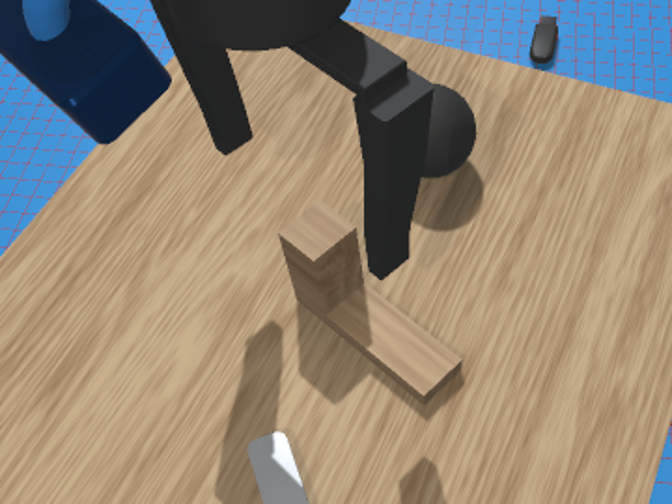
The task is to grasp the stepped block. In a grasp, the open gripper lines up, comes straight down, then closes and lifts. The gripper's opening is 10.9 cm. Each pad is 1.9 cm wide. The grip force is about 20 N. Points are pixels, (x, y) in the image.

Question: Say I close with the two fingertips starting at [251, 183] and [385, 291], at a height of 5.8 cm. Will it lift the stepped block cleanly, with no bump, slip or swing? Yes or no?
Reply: Yes
